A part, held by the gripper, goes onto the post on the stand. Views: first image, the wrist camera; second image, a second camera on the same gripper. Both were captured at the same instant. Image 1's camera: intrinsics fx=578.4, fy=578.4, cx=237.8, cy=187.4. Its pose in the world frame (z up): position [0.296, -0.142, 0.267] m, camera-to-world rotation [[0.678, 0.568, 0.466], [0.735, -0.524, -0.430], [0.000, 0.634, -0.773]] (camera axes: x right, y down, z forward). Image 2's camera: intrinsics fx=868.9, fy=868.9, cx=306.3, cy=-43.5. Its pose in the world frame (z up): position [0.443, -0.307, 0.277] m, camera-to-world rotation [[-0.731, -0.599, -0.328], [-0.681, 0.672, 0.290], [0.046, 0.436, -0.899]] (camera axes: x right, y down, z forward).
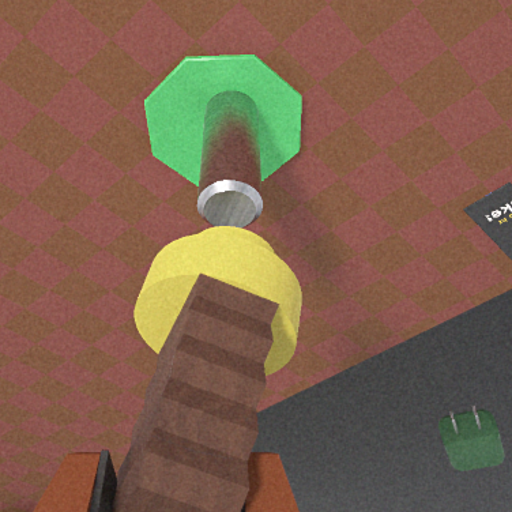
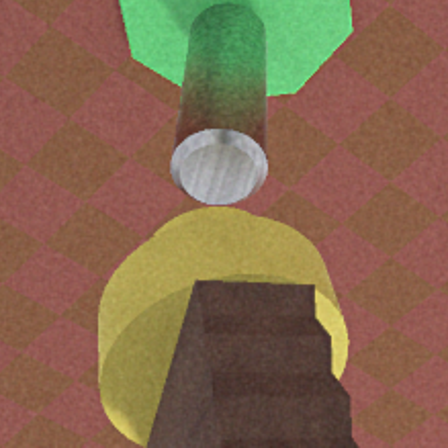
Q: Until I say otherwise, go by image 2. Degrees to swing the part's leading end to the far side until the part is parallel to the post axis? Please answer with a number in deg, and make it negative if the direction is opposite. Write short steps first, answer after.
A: If it were straight, the part would be seen about 45° from end-on
It's seen about 44° from end-on
Its back end leans 45 - 44 = 1° to the near side, so its leading end points to the far side
Final answer: -1
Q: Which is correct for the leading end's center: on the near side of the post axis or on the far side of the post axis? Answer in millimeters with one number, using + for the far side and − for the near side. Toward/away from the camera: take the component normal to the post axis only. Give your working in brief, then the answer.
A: Image 2: leading end at [208, 258], post at [218, 174]
Image 1: leading end at [233, 258], post at [229, 210]
Let g be the gap along the axis, d the offset away from image 2's camera, and s the offset to the right in image 2
s ≈ -0.8 mm
In image 2 it looks 14.1 mm out along the axis: 0.64 g + 0.77 d = 14.1
In image 1 it looks 12.4 mm out along the axis: 0.66 g - 0.74 d - 0.11 s = 12.4
Solving: g = 20.3 mm, d = 1.5 mm
Final answer: 1.5
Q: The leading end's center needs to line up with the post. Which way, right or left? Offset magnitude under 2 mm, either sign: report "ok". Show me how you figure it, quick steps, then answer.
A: Leading end at [208, 258], post at [218, 174]
Gap along the axis ≈ 20.2 mm
Pushed straight on, it lands at [214, 180]
Its miss has a component of 4.2 px left
Scale that way ≈ 5.17 px/mm
Offset = 4.2 / 5.17 = 0.8 mm
Final answer: ok
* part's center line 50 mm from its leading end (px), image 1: [183, 445]
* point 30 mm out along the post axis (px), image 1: [228, 291]
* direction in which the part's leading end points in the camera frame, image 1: [0.18, -0.62, 0.76]
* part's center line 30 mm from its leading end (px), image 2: [234, 409]
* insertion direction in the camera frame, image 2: [-0.05, -0.44, 0.90]
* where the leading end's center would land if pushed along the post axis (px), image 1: [233, 206]
